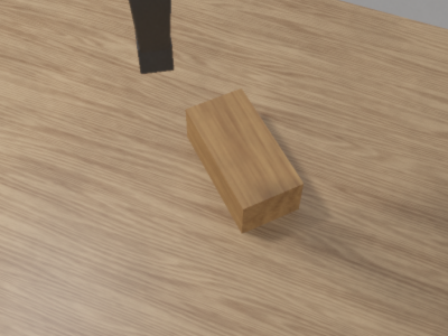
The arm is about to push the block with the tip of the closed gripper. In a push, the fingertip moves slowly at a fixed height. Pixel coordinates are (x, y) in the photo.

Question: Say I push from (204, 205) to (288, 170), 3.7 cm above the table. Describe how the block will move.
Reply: It slides, and turns counterclockwise by about 45° (seen from above).
